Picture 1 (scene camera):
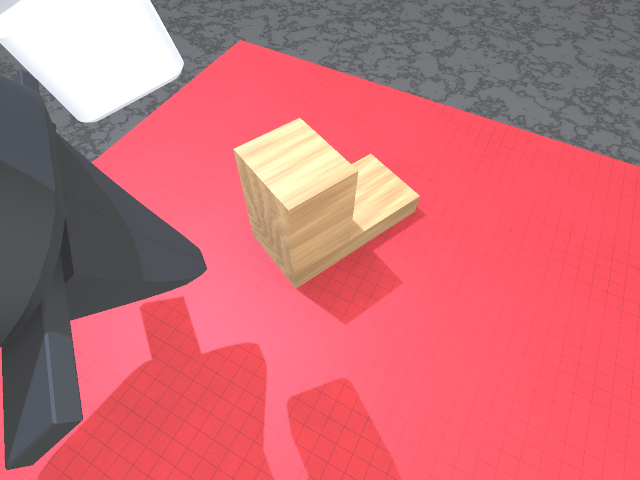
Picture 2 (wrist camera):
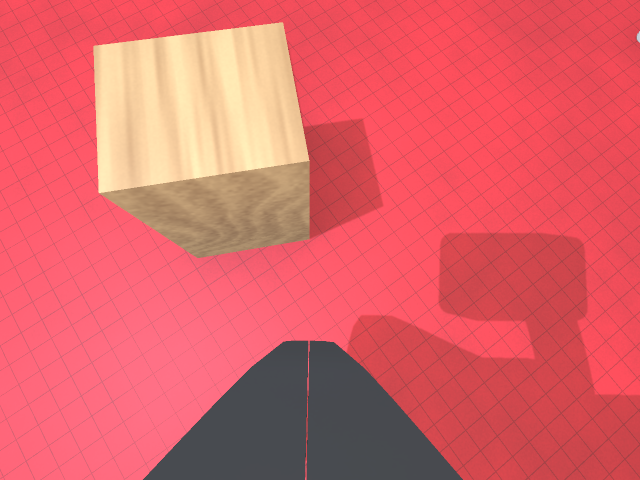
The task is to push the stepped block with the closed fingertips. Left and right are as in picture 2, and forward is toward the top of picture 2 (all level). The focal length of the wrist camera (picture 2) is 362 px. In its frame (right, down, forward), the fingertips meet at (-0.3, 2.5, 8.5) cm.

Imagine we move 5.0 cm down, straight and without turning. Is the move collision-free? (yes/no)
yes

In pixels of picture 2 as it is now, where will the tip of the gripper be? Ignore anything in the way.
(309, 340)
